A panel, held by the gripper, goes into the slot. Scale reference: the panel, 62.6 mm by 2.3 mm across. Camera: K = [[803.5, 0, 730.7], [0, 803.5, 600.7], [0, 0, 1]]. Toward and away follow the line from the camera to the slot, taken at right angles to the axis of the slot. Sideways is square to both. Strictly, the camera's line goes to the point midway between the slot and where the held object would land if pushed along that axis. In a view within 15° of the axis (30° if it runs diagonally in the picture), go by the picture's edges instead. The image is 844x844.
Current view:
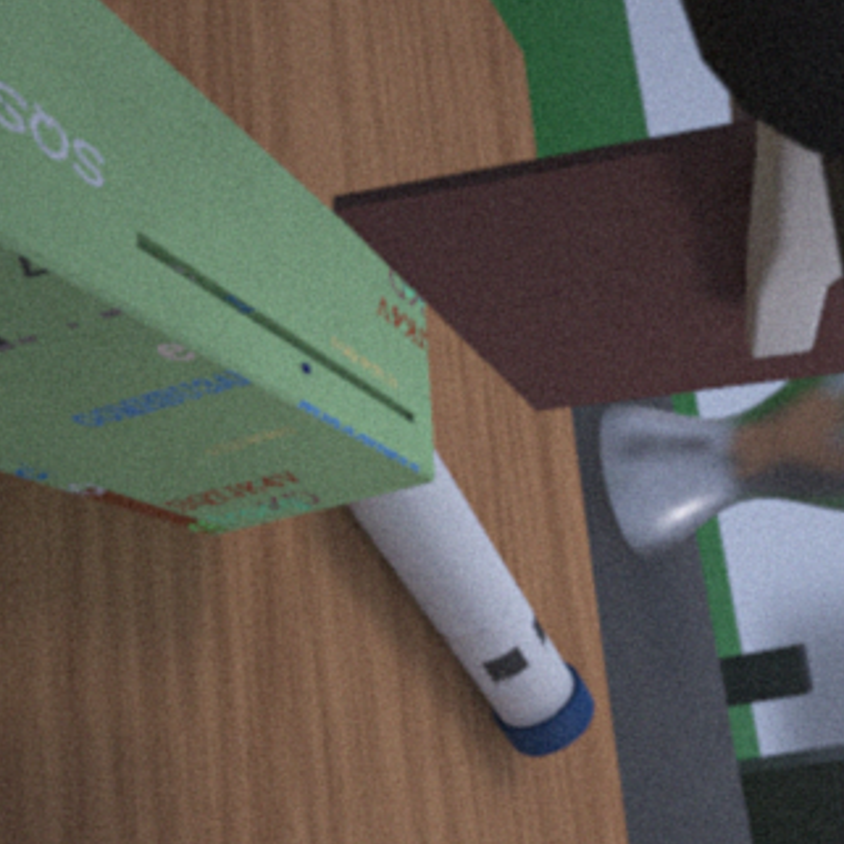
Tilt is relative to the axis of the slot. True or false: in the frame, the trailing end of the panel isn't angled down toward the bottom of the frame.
False

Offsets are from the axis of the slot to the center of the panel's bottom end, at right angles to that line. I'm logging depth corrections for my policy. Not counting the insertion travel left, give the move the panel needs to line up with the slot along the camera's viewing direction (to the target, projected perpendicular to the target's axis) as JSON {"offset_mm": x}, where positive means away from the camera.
{"offset_mm": 2.9}

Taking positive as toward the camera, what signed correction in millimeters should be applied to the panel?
-2.9 mm

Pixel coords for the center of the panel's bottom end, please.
[456, 327]

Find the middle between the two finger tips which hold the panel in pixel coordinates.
[773, 302]

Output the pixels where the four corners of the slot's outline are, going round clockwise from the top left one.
[137, 230], [413, 412], [413, 424], [136, 246]

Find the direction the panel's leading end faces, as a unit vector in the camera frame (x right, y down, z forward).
[-0.98, 0.08, 0.18]

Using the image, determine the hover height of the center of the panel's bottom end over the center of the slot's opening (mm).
29.7 mm

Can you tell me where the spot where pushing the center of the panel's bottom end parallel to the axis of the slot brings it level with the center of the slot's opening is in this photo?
[304, 371]

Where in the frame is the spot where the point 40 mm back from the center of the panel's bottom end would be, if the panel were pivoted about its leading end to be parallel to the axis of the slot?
[682, 263]
